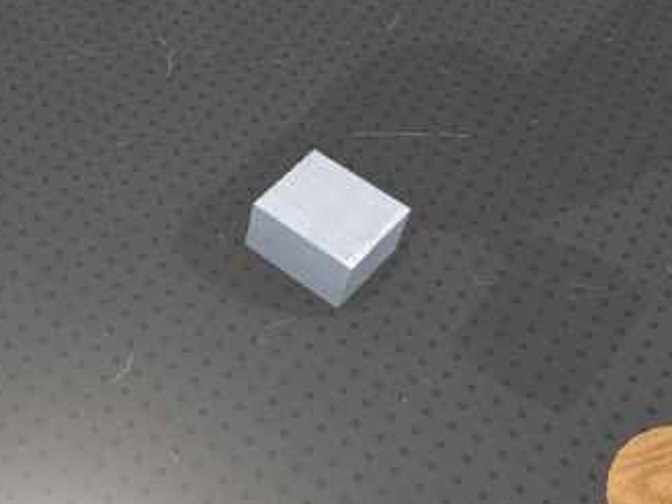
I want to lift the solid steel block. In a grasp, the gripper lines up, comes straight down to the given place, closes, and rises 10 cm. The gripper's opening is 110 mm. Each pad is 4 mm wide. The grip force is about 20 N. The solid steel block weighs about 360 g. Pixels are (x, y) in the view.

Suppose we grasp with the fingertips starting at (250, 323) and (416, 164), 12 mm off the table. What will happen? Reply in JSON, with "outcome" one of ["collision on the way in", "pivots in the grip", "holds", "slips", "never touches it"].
{"outcome": "holds"}
